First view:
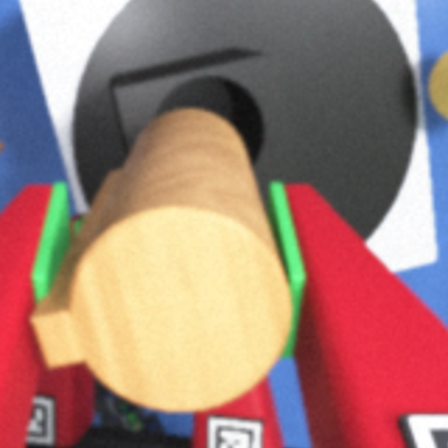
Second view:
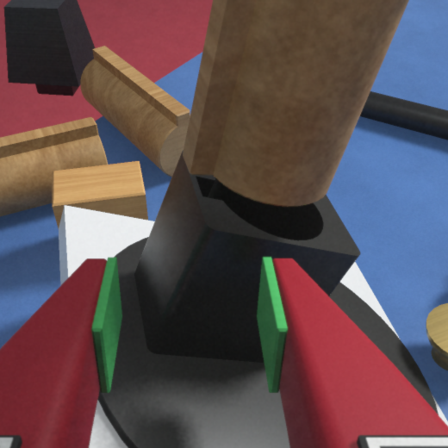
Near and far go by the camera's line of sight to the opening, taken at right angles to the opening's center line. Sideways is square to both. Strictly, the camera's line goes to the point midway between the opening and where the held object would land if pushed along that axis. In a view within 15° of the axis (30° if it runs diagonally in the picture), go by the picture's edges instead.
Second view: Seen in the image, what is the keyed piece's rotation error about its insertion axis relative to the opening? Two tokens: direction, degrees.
anticlockwise 2
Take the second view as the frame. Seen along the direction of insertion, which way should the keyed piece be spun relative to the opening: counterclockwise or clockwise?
It should be spun clockwise.
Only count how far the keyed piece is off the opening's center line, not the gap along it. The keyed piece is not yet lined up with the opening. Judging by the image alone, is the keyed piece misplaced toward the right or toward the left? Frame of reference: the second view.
Toward the left
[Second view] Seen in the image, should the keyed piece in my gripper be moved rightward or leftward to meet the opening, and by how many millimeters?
Rightward, 4.6 mm
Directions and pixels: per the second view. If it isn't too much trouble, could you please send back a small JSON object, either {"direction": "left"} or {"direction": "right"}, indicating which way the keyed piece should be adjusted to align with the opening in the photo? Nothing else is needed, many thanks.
{"direction": "right"}
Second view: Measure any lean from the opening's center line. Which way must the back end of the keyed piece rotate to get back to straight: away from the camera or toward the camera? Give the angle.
Away from the camera, 4°
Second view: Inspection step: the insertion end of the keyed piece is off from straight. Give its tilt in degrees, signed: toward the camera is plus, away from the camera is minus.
-4°
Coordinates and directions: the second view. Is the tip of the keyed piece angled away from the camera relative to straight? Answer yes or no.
yes
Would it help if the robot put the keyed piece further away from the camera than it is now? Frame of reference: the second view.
Yes
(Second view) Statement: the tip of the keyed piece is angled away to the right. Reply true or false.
true
